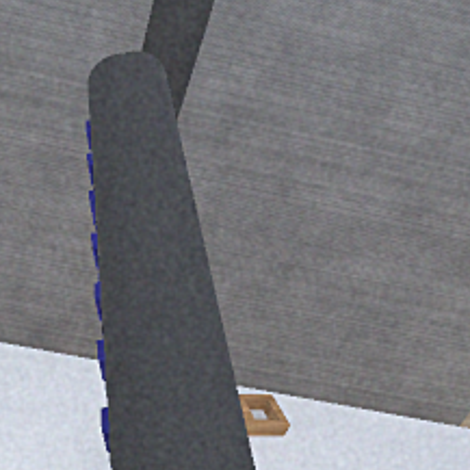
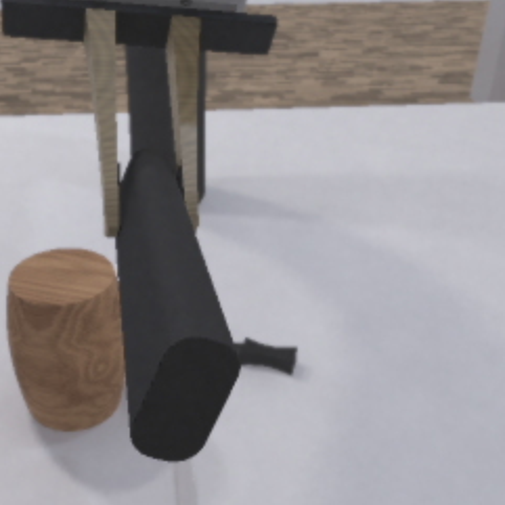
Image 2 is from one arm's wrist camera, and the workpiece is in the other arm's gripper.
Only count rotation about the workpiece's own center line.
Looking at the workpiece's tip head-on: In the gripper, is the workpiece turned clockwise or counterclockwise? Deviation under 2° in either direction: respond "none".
Clockwise

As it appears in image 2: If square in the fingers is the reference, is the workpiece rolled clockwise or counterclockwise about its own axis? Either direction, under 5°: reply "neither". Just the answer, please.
Clockwise

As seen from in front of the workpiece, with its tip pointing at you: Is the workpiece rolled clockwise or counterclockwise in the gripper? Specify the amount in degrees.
17° clockwise

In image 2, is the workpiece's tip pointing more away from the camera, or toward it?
Toward
